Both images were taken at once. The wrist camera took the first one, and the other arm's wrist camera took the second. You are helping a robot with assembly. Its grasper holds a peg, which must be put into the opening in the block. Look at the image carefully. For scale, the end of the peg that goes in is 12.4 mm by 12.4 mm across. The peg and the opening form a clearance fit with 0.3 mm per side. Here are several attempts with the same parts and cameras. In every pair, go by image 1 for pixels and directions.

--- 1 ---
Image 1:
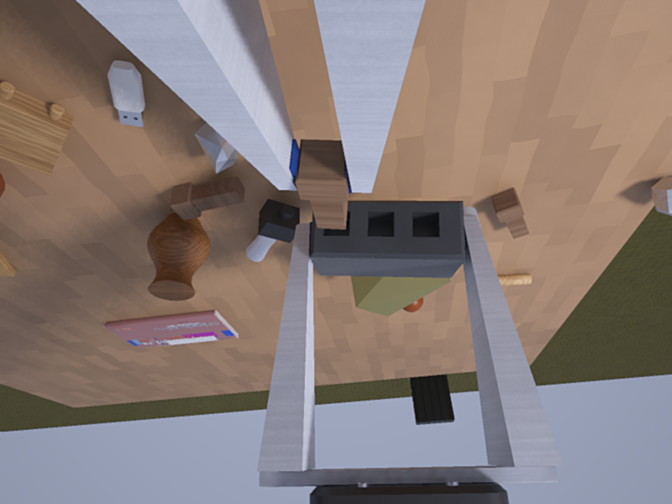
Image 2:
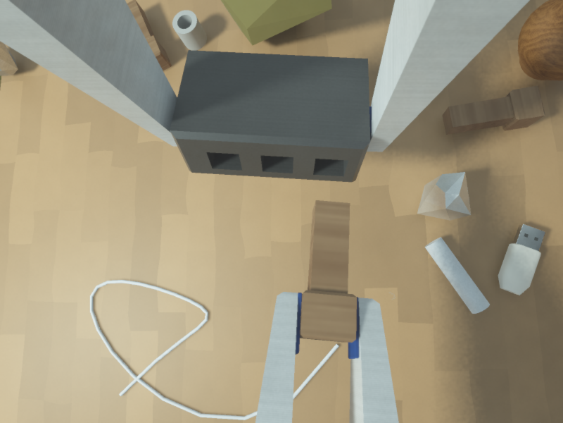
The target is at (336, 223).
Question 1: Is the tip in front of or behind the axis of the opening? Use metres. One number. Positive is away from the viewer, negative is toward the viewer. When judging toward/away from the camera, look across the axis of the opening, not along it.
-0.0029
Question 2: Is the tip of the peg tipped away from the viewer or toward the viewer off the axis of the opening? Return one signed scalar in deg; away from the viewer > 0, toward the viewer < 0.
-3
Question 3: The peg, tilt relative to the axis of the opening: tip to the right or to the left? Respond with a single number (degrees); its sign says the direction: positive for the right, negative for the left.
-2
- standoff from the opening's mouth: 0.0190 m

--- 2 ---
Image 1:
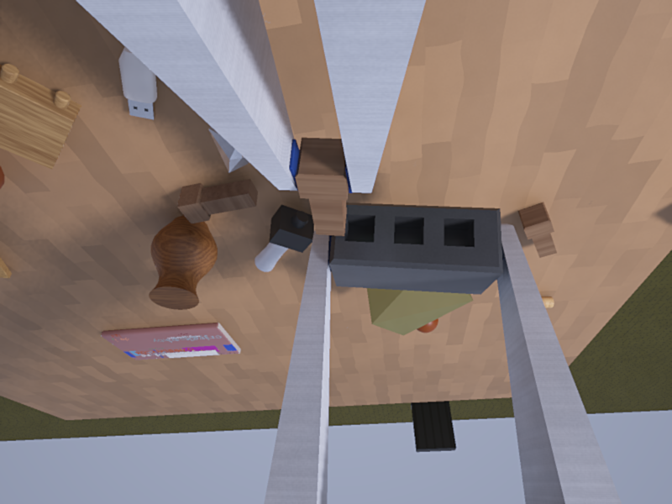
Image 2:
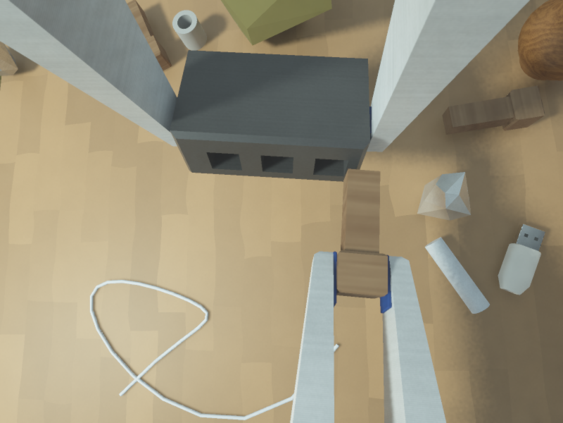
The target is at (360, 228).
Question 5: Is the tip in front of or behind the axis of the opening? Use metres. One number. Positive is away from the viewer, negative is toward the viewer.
+0.0038
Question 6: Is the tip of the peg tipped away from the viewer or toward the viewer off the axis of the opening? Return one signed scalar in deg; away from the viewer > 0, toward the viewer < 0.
-6
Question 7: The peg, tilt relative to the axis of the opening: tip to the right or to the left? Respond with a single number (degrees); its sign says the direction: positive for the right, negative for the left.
-2
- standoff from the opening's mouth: 0.0023 m

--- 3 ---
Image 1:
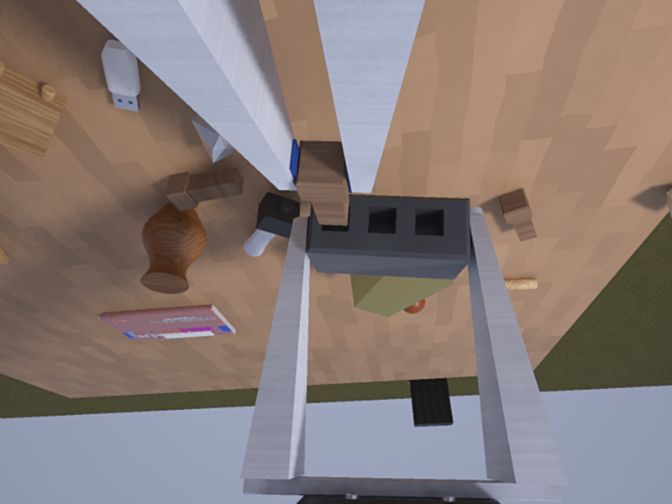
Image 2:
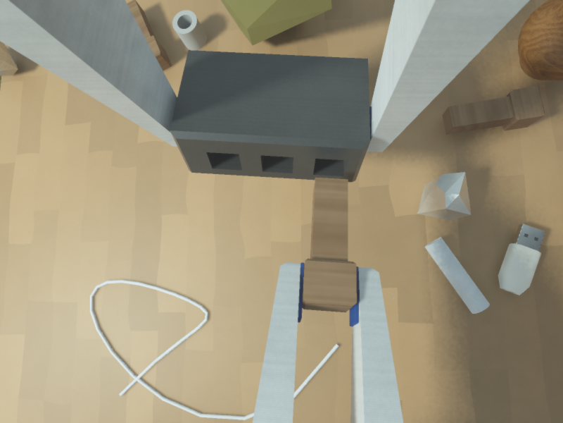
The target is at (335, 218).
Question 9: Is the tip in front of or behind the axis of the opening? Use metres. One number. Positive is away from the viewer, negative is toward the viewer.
0.0000
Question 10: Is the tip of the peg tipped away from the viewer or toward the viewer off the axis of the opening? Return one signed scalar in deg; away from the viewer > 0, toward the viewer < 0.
0
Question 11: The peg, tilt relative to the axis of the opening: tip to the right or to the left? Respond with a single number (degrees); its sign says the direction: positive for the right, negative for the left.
0
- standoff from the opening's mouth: 0.0082 m

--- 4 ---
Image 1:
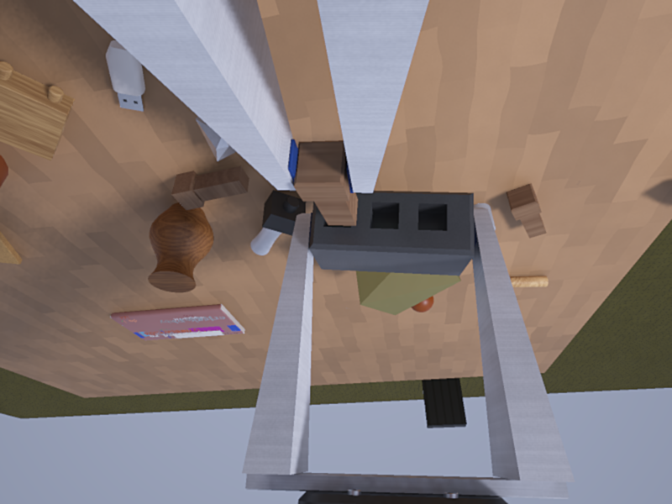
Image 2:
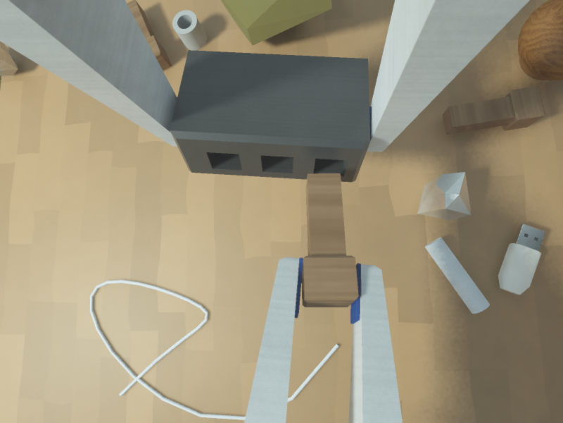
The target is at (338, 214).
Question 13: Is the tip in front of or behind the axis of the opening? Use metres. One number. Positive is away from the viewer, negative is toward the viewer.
-0.0027
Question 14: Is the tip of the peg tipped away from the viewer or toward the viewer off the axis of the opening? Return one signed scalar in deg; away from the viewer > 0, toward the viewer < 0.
-1
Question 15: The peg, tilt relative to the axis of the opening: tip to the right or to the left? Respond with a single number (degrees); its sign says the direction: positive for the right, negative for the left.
+4
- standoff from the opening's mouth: 0.0073 m
